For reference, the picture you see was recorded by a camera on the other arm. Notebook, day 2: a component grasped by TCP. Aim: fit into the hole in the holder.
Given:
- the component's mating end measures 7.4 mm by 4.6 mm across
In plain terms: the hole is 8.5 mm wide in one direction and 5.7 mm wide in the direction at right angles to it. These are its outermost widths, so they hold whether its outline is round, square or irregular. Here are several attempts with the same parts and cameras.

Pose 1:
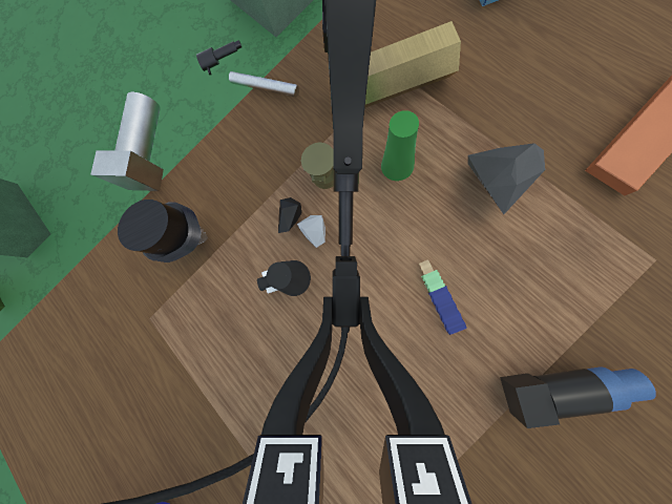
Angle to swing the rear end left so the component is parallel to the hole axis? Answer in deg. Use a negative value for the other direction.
0
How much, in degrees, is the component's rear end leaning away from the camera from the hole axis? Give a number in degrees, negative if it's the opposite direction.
0
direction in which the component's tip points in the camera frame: [0.00, 0.98, 0.19]

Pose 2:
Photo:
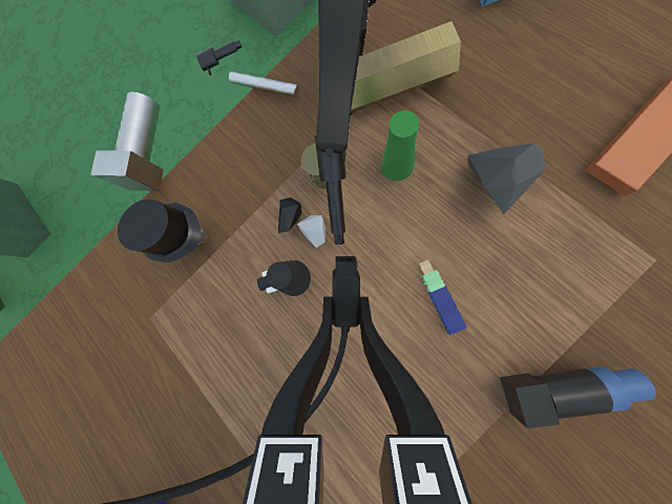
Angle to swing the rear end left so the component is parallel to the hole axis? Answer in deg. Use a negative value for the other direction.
-5
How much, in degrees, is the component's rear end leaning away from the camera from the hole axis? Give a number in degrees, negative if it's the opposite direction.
-11
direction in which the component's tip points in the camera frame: [0.10, 0.92, 0.37]

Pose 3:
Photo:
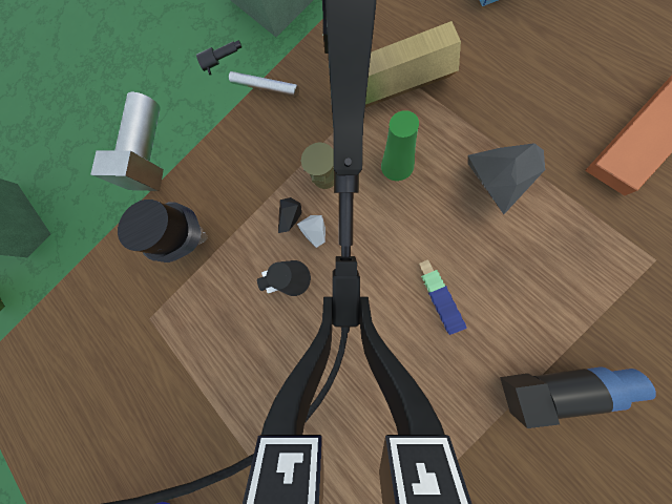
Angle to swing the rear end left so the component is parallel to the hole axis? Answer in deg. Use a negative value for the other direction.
0
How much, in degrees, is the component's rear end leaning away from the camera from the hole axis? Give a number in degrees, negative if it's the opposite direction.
0
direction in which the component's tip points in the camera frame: [0.00, 0.98, 0.19]
